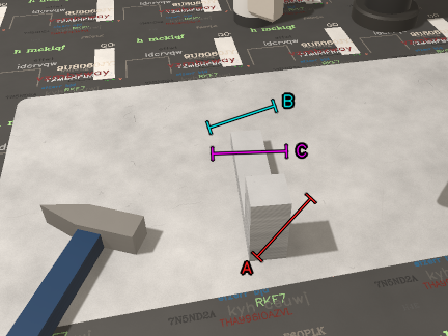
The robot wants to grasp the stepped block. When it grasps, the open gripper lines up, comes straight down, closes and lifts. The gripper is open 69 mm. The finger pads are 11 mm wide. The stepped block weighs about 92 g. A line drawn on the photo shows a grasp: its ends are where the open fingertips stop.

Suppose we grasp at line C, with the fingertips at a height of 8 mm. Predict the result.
It's held firmly, and lifts cleanly.
